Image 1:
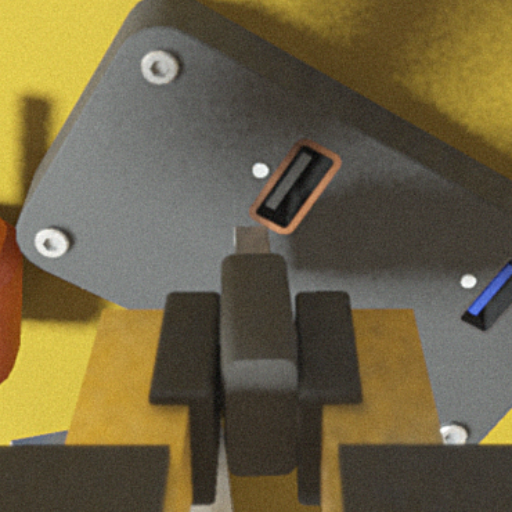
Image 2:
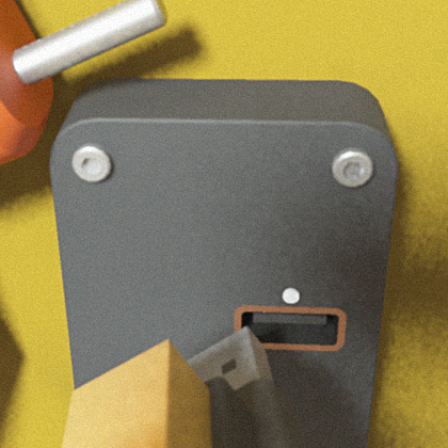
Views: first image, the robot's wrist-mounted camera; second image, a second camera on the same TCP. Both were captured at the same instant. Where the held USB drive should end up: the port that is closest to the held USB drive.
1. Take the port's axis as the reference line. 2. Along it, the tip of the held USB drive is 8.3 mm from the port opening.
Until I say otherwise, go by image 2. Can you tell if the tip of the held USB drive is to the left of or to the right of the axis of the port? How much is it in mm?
Left, 9.4 mm

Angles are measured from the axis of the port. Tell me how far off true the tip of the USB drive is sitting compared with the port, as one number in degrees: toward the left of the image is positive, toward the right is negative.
9°

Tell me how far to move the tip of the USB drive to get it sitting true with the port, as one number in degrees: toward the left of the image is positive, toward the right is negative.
-9°

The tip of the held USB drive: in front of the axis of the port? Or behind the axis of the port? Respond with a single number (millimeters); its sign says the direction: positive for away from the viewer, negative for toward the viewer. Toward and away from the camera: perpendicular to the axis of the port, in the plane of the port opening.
-1.2

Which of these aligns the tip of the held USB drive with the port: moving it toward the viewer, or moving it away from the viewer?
Away

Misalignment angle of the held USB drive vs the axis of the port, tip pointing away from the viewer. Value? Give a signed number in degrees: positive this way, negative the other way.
4

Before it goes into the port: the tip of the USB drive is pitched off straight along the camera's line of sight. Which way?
Away from the lens

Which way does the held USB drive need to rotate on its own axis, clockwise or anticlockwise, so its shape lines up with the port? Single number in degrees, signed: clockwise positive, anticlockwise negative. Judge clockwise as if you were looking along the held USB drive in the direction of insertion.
32

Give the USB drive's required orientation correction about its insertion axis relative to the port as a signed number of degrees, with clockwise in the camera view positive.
32°

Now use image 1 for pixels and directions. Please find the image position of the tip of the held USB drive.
(251, 267)

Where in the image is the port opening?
(294, 187)

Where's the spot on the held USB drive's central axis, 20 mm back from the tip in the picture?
(256, 338)

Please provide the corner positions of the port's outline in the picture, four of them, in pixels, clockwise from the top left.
(303, 143), (336, 161), (285, 229), (253, 213)

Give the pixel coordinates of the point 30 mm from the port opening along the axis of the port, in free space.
(303, 318)

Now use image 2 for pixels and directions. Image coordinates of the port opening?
(289, 328)

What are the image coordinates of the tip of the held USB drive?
(215, 360)

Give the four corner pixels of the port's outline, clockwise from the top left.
(241, 310), (339, 313), (336, 345), (240, 342)

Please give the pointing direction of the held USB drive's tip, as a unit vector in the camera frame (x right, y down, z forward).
[-0.07, -0.43, 0.90]

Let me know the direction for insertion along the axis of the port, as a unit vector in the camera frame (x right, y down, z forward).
[0.08, -0.49, 0.87]

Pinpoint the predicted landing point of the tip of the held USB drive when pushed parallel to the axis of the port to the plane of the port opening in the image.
(218, 319)

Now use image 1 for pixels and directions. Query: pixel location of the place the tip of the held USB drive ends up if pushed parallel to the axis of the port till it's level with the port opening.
(251, 233)

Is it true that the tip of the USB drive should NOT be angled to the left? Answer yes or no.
yes

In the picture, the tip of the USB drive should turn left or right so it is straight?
right

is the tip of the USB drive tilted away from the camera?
yes
